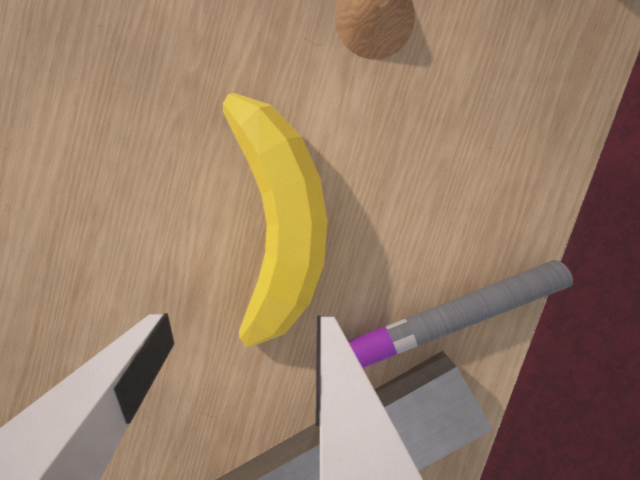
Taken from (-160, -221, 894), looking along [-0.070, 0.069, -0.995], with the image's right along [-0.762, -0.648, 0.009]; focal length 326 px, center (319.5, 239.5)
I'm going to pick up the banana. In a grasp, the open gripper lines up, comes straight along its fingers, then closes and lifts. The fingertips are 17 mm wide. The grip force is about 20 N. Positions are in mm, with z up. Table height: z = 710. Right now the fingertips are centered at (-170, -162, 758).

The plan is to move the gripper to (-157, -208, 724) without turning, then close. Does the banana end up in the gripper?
Yes.
